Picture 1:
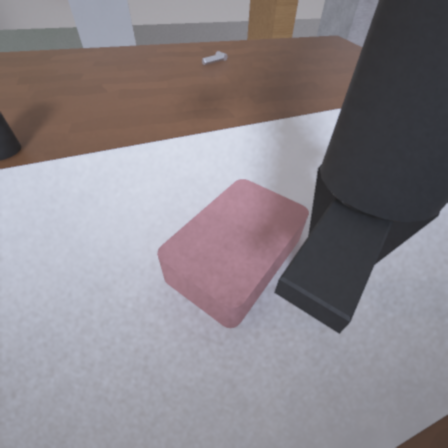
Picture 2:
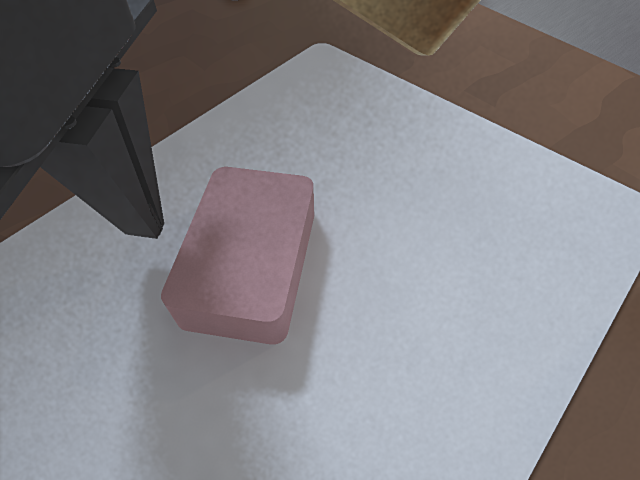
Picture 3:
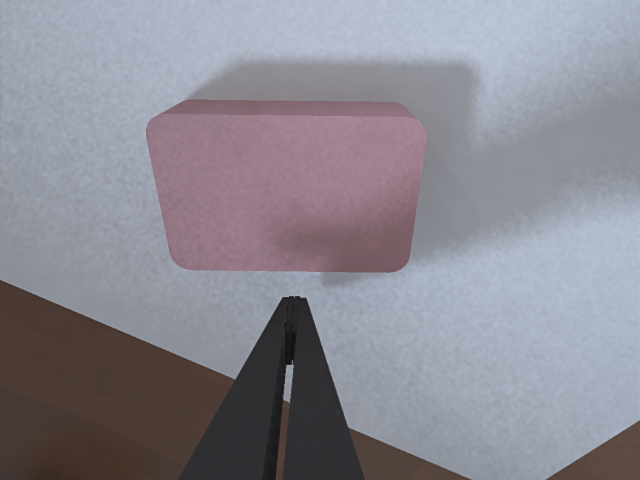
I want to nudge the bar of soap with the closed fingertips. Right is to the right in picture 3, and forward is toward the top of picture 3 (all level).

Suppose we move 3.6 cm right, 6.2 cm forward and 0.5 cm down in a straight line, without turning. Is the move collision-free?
No.
